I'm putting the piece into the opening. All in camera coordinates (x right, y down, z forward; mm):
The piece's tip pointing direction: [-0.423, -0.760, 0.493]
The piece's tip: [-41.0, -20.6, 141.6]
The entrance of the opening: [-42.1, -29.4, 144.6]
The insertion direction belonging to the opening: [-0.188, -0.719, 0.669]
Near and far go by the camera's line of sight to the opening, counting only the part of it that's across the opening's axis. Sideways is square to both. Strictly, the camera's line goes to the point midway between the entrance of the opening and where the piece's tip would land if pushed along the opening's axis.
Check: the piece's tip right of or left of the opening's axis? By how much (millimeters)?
right, 0.4 mm

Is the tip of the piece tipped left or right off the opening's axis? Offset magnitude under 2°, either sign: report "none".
left

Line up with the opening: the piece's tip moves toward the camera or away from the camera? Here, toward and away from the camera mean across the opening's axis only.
toward

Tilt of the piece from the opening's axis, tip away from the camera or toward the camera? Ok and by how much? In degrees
toward, 6°
